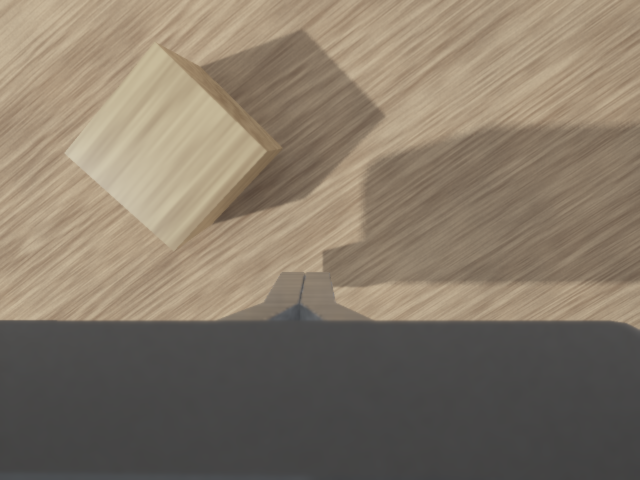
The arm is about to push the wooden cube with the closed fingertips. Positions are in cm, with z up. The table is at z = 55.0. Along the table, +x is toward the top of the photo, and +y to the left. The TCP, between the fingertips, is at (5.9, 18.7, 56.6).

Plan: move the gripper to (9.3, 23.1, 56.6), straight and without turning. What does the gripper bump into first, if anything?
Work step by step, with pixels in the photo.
Path of the gripper's tip: (305, 291) to (178, 198)
Height above the table: 1.6 cm to 1.6 cm
After 2.8 cm, a finger hits the wooden cube at (181, 241).
Answer: The wooden cube

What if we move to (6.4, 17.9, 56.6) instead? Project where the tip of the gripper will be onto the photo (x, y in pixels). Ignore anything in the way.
(330, 279)

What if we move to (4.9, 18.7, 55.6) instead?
(307, 307)

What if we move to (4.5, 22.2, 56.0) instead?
(217, 319)
